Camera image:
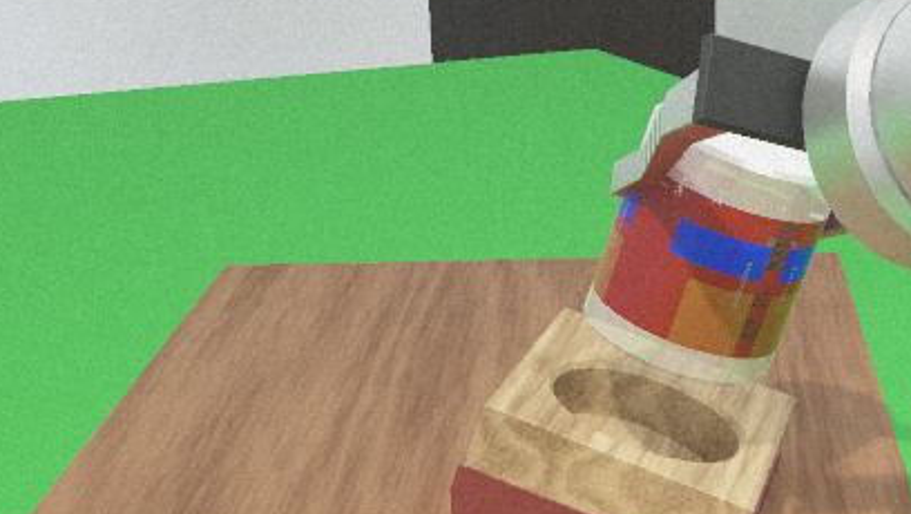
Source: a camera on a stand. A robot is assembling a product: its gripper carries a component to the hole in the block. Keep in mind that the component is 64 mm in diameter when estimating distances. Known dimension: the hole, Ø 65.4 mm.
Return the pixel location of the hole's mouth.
(648, 409)
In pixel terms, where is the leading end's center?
(674, 342)
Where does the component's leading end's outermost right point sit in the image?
(760, 373)
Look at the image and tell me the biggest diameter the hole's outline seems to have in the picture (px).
196 px
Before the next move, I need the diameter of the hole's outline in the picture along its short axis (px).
73 px
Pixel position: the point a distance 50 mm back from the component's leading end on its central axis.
(725, 205)
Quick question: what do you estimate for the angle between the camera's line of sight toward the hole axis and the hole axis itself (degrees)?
68°
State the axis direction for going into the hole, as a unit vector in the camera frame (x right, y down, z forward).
[-0.35, 0.89, 0.29]
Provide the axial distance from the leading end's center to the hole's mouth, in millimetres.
26 mm
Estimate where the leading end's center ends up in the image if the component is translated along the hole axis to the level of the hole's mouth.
(649, 410)
